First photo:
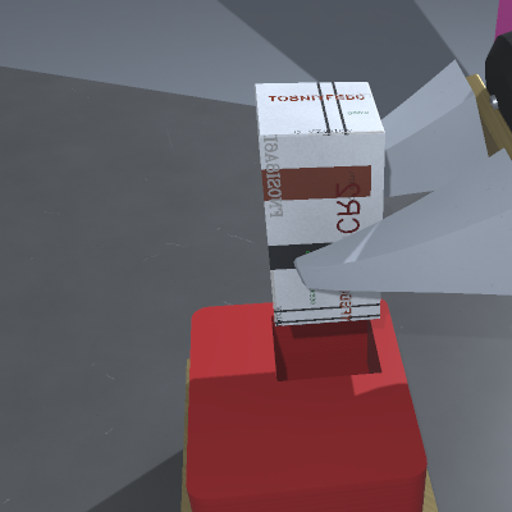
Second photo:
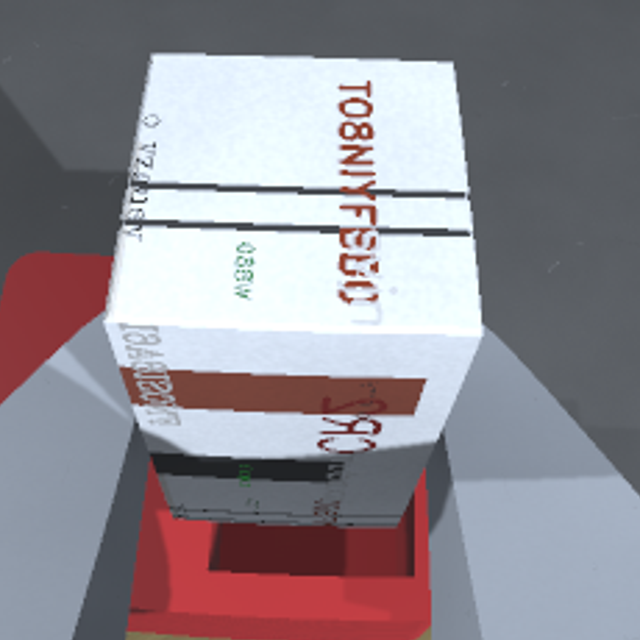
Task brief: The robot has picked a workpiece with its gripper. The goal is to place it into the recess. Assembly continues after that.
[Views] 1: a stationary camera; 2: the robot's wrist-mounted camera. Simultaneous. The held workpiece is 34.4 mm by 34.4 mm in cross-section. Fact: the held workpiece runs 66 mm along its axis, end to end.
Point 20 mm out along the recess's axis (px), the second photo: [319, 444]
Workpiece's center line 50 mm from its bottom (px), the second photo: [295, 261]
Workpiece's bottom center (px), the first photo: [323, 292]
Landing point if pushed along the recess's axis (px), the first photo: [325, 352]
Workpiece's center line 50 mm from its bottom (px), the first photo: [318, 158]

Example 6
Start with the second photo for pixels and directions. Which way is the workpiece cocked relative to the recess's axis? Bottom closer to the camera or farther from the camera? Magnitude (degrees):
0.0°
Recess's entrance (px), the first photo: [324, 343]
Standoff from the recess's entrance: 2.76 cm
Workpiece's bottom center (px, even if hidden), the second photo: [289, 424]
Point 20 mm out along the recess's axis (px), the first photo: [323, 300]
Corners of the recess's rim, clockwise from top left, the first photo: [271, 315], [367, 308], [382, 372], [276, 381]

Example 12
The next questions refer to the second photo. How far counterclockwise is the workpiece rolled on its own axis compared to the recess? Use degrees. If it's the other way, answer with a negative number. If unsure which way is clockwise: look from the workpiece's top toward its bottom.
0.0
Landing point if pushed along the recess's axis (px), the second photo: [287, 477]
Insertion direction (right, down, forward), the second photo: [0.02, 0.64, 0.77]
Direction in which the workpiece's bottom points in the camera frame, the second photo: [0.02, 0.64, 0.77]
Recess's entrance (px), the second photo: [314, 480]
